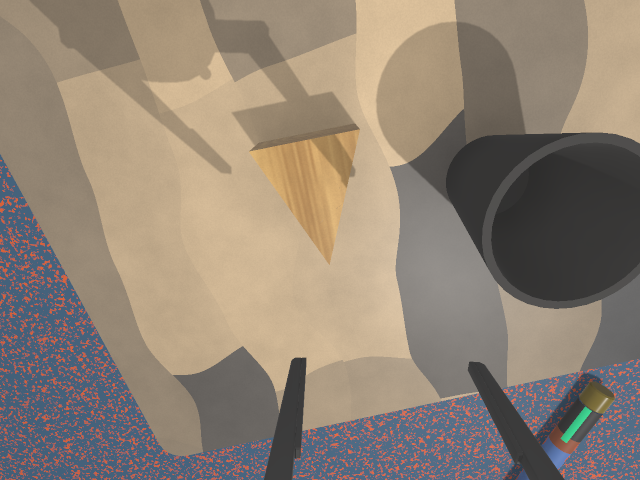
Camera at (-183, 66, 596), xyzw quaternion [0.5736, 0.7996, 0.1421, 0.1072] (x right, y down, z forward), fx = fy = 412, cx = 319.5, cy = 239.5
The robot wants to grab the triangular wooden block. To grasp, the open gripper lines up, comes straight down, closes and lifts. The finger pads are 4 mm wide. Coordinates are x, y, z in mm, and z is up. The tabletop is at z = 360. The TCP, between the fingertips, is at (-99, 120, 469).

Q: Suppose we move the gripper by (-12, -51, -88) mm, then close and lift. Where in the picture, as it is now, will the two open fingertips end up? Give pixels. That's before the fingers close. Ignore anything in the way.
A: (231, 218) and (340, 221)

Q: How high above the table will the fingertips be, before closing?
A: 20 mm

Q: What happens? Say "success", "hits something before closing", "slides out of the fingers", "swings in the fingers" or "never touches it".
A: success

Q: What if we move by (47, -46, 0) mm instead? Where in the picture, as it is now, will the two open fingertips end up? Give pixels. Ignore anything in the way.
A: (158, 423) and (309, 427)

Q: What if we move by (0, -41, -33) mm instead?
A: (220, 288) and (358, 292)

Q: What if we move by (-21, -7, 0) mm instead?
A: (305, 307) and (475, 312)

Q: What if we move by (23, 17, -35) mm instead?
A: (327, 362) and (454, 365)

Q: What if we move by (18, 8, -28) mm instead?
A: (313, 358) and (445, 361)

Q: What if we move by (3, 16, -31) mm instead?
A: (340, 332) and (474, 335)

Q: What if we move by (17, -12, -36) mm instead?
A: (274, 334) and (403, 338)

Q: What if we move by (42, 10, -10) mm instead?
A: (299, 428) and (438, 432)
